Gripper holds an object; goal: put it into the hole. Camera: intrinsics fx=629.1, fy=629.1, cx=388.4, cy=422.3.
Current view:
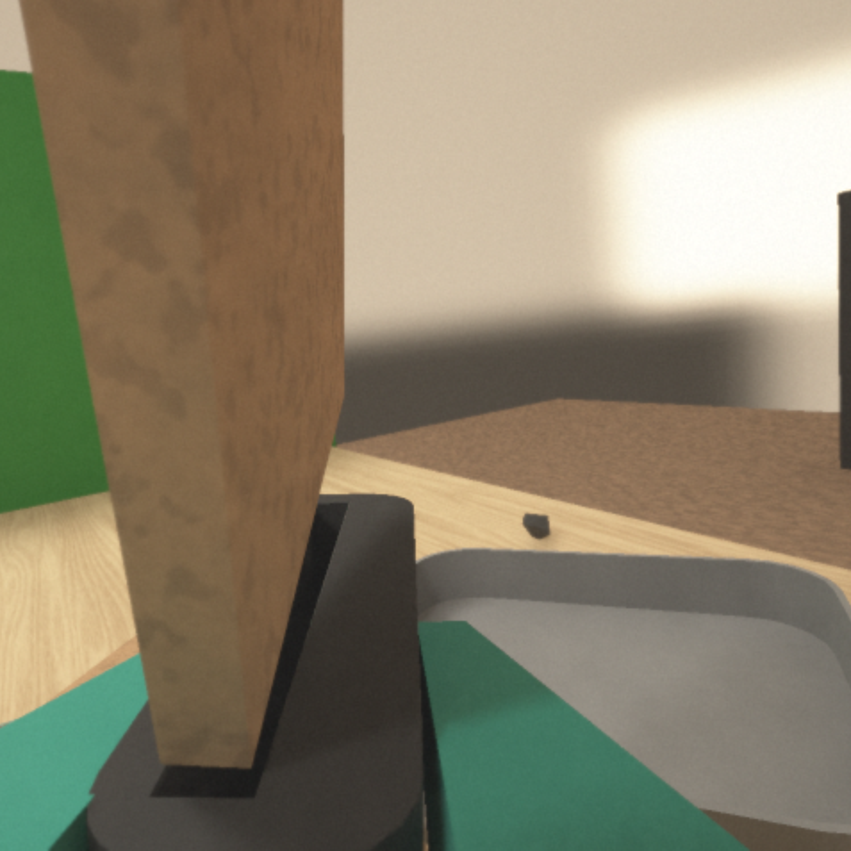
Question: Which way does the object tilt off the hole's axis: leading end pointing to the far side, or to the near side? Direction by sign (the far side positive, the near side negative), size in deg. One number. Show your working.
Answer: If it were straight, the object would be seen about 74° from end-on
It's seen about 58° from end-on
Its rear end leans 74 - 58 = 16° to the near side, so its leading end points to the far side
So: 16

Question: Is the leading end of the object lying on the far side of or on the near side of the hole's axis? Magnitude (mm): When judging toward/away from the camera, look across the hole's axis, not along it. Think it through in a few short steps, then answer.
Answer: Leading end at (290, 504), hole at (294, 583)
Gap along the axis ≈ 8.9 mm
Pushed straight in, it lands at (293, 583)
Its miss has a component of 0.1 px to the far side
Scale that way ≈ 3.75 px/mm
Offset = 0.1 / 3.75 = 0.0 mm
So: 0.0 mm
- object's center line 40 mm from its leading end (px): (271, 75)
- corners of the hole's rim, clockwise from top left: (309, 502), (348, 502), (254, 795), (153, 794)
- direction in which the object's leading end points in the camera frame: [-0.03, 0.91, 0.42]
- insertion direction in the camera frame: [0.02, 0.99, 0.16]
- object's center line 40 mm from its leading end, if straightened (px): (273, 101)
